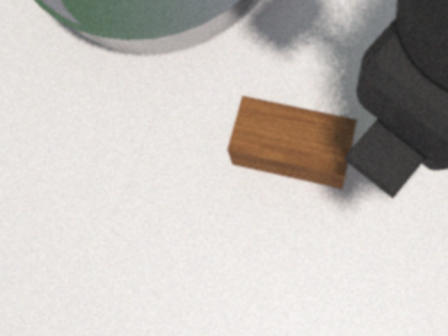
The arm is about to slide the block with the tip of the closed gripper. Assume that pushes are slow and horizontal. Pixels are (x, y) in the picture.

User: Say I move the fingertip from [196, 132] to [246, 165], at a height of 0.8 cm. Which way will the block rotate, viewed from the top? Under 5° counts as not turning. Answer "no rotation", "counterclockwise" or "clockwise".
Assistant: counterclockwise
